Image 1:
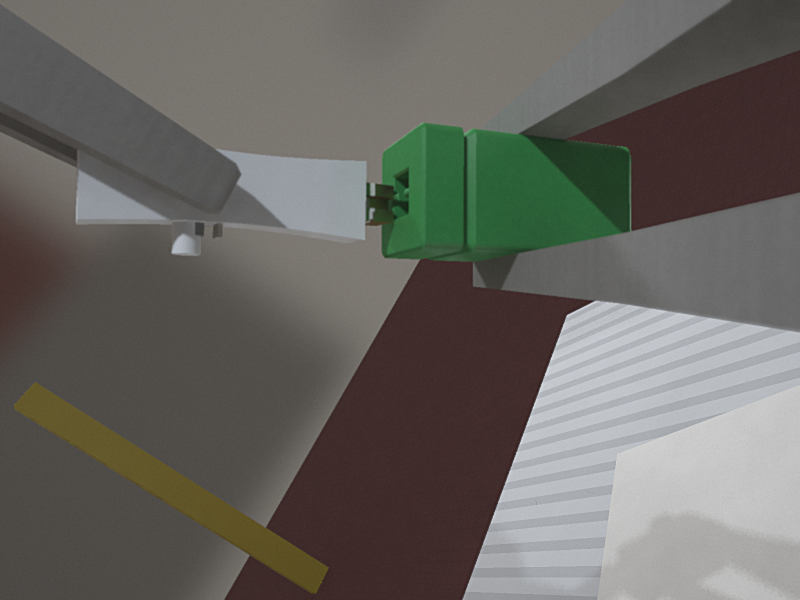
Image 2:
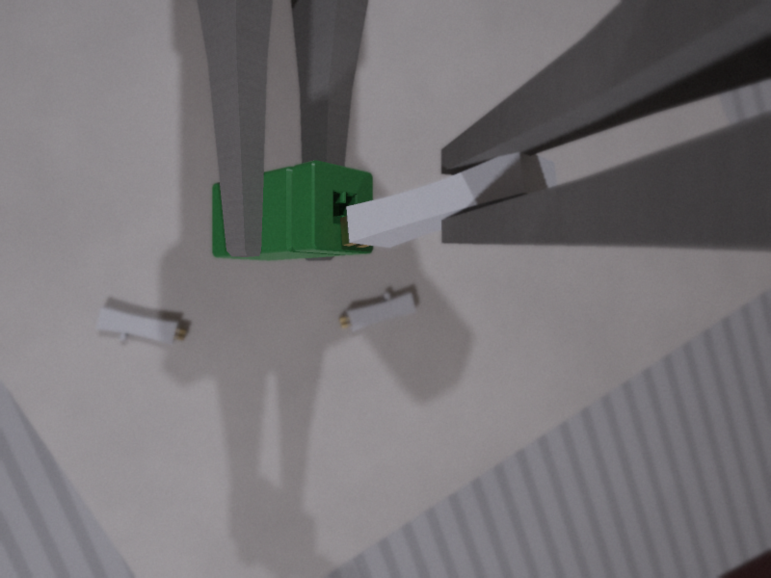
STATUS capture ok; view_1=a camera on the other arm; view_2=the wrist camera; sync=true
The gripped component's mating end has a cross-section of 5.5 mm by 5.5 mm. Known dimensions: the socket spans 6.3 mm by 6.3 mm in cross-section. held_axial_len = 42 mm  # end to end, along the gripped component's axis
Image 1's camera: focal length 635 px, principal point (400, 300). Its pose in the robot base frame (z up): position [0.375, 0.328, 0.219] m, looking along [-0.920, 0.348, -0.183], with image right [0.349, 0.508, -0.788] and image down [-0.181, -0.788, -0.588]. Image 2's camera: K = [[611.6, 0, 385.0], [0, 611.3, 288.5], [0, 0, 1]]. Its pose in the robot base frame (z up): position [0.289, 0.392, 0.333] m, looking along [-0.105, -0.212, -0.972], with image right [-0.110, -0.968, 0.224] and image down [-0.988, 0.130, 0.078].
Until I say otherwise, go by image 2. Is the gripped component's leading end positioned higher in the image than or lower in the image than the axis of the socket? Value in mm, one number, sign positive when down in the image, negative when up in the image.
+5

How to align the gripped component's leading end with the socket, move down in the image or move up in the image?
up

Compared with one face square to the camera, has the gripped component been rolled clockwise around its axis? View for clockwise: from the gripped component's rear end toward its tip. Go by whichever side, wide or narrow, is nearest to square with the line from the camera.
yes

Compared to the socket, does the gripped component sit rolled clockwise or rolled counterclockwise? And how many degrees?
clockwise, 2°

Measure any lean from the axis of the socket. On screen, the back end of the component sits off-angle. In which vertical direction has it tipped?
Up

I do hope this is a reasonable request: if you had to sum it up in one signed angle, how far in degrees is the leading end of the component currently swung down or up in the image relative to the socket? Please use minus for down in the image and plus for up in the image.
-8°

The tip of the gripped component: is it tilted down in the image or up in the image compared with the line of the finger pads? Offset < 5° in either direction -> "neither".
down
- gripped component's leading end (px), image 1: (385, 206)
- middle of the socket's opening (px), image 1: (400, 195)
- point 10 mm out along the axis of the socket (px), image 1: (333, 189)
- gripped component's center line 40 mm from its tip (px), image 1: (95, 176)
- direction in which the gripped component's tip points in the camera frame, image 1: [0.88, 0.02, 0.48]
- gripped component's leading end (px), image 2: (350, 233)
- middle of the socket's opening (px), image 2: (345, 208)
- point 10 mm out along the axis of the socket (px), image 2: (382, 203)
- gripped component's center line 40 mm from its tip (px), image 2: (529, 179)
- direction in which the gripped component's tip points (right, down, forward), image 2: [-0.74, 0.15, 0.66]
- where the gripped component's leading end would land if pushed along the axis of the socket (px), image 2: (348, 233)
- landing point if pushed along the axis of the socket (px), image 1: (388, 206)

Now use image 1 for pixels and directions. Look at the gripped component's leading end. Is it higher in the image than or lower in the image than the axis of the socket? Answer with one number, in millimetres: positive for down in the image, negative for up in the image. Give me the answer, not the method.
+2

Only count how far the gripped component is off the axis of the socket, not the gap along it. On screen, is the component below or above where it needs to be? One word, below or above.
below
